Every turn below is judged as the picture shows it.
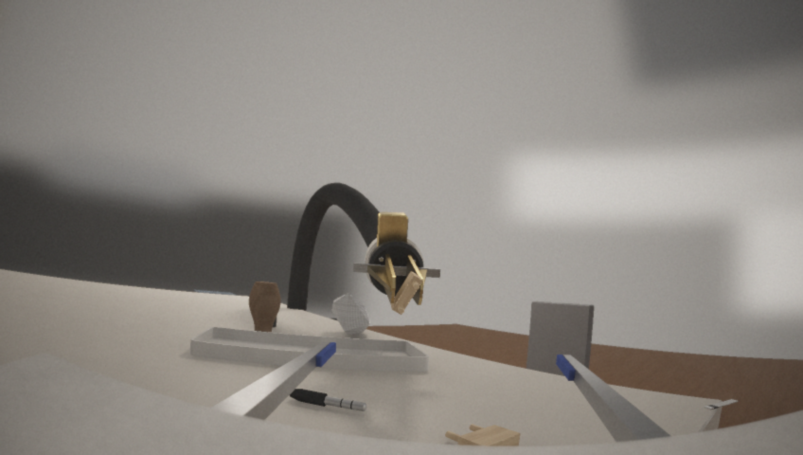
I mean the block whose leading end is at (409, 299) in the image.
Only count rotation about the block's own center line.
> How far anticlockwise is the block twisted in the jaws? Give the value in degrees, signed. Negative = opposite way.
-27
